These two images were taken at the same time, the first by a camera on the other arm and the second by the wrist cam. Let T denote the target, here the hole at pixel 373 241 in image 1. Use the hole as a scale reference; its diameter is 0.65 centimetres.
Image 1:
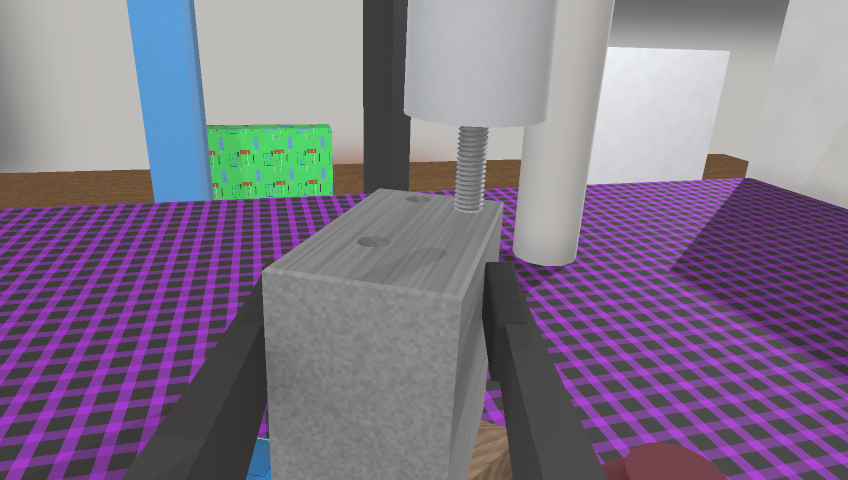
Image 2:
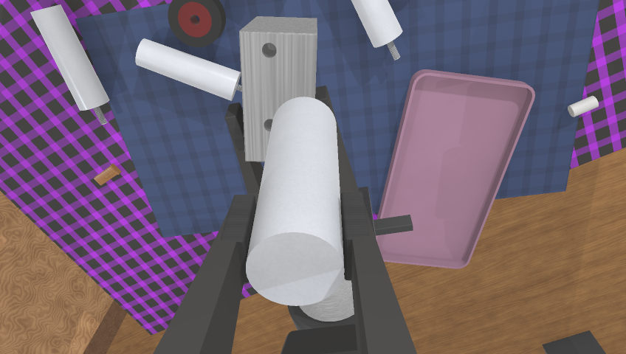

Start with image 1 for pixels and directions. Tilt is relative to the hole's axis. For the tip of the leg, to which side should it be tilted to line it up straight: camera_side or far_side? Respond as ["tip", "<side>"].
["tip", "camera_side"]

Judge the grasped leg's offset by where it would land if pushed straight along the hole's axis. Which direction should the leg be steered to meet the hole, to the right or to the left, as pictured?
It should be steered to the left.

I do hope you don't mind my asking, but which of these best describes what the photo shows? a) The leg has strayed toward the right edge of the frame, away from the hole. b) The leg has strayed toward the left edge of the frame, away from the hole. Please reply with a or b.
a

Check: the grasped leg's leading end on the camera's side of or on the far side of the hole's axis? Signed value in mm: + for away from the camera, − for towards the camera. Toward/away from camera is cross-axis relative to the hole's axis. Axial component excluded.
6

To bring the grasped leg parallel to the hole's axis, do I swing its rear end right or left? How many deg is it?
Right, 1°
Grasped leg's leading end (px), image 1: [468, 208]
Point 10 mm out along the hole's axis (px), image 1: [374, 192]
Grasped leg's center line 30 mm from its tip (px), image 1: [479, 52]
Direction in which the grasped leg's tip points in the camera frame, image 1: [-0.03, 0.92, 0.38]
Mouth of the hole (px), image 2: [270, 125]
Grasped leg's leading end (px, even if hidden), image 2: [305, 110]
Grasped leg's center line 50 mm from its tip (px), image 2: [302, 162]
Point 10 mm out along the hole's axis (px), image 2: [268, 132]
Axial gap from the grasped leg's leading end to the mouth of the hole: 6 mm
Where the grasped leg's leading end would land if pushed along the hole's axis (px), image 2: [305, 106]
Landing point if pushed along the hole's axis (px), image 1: [466, 237]
